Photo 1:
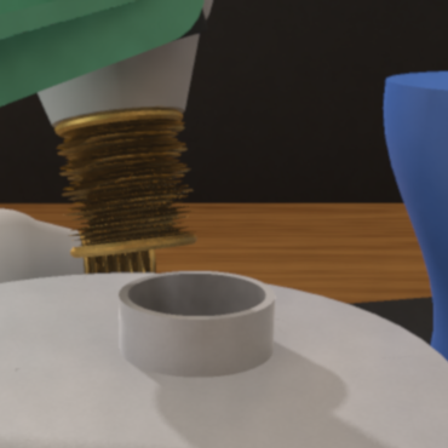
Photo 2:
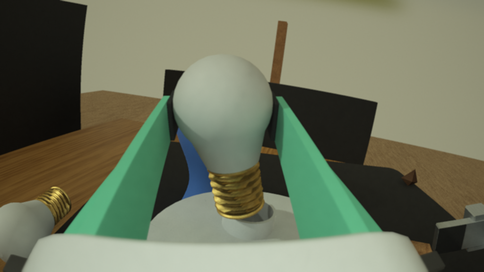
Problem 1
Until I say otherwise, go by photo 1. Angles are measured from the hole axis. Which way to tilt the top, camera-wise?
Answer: Toward the camera.
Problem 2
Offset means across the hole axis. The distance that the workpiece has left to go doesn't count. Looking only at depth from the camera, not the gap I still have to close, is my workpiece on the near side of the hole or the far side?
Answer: It's on the far side.
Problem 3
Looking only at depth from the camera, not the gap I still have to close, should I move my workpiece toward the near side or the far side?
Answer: Toward the near side.
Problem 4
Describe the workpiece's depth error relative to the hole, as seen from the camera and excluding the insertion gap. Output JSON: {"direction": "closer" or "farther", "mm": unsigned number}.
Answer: {"direction": "farther", "mm": 3.7}
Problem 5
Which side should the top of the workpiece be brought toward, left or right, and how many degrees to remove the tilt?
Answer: Right, 6.5°
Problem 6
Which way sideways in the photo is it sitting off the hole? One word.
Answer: left
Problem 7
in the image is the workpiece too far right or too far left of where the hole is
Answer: too far left
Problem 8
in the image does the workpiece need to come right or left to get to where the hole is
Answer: right
